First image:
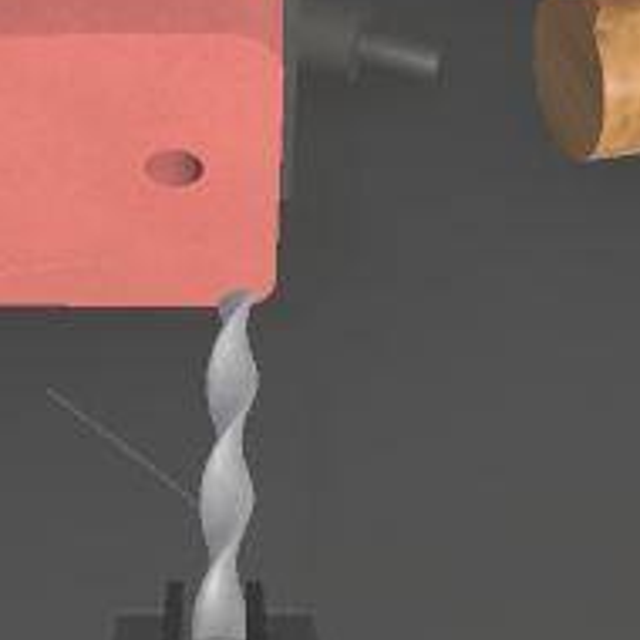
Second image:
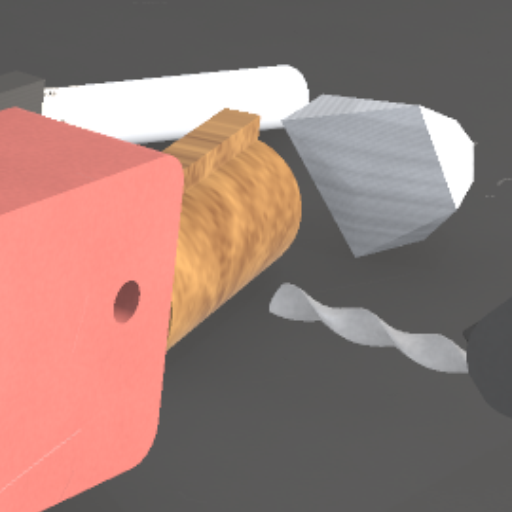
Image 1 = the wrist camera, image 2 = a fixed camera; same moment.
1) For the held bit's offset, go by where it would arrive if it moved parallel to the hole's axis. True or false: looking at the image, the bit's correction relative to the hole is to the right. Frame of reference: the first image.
False
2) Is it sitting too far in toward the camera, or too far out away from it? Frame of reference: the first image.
Too far in toward the camera
